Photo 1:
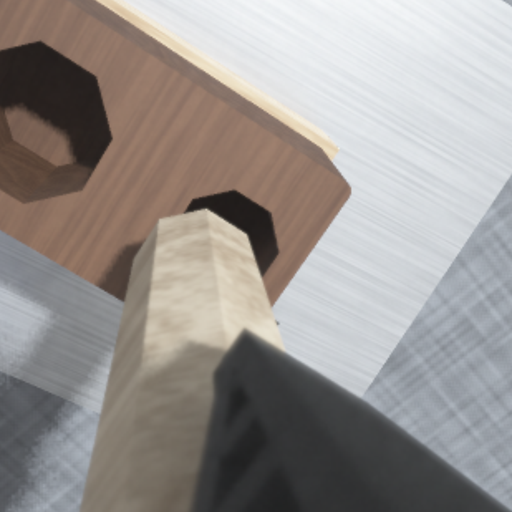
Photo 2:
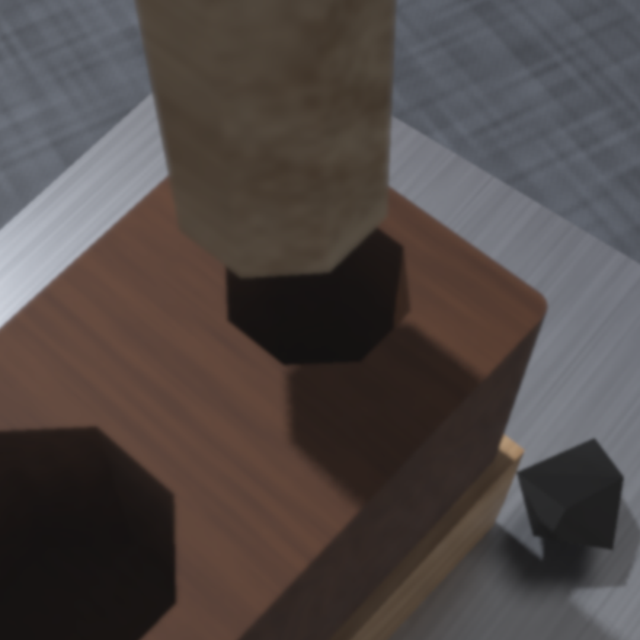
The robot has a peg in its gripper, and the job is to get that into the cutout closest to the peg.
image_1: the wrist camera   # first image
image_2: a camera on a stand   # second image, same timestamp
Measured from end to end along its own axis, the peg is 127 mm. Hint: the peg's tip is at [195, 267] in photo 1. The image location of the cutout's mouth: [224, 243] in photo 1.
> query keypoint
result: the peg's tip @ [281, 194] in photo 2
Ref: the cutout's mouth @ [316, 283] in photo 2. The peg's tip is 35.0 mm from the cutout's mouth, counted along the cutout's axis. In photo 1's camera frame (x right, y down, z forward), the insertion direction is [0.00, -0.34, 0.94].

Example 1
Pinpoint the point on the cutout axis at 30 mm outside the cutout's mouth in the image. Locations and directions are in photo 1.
[227, 277]
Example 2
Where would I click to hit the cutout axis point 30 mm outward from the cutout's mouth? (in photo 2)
[319, 172]
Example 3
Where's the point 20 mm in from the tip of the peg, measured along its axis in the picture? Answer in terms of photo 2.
[273, 93]
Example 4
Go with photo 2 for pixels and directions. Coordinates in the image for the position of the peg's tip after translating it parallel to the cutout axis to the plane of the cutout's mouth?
[282, 322]
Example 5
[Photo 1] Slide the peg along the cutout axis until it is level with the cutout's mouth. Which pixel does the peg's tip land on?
[196, 229]
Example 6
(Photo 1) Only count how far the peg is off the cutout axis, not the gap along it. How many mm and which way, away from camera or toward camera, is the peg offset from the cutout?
4.1 mm toward the camera.
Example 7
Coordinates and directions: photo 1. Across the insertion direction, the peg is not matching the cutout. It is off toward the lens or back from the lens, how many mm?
Toward the lens, 4.1 mm.
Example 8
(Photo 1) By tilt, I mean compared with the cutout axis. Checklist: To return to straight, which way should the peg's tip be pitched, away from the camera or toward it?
The tip should be pitched 2° toward the camera.
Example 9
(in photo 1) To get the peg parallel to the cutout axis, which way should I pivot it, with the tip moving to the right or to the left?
Right
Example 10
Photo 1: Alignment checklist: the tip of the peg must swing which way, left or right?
right
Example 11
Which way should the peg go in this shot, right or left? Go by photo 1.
It should go right.
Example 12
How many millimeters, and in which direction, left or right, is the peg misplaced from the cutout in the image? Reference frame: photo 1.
7.6 mm, left
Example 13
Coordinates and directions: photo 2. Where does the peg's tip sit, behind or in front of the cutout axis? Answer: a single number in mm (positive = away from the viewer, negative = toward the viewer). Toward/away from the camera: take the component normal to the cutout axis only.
-6.9
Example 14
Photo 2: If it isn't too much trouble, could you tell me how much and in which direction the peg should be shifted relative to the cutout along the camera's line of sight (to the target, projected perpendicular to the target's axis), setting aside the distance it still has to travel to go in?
6.9 mm away from the camera
